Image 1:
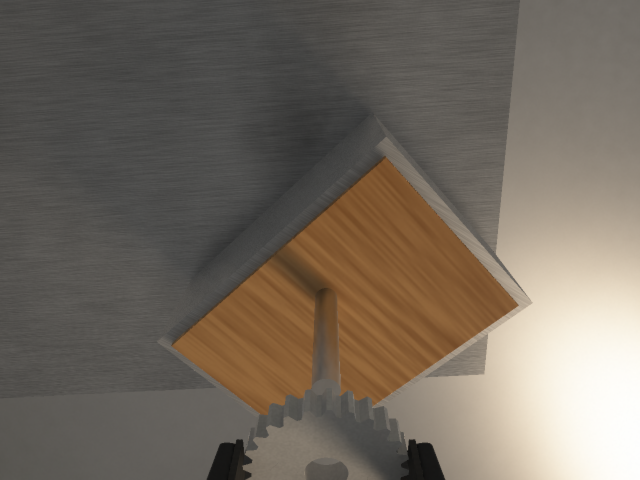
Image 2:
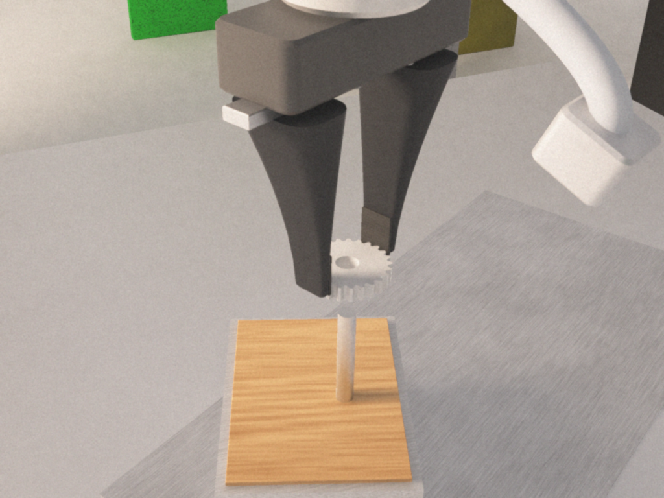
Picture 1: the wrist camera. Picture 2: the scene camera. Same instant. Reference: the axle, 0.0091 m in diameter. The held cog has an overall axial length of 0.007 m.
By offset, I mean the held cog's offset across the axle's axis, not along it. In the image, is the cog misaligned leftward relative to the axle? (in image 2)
Yes

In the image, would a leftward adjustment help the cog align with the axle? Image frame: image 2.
No
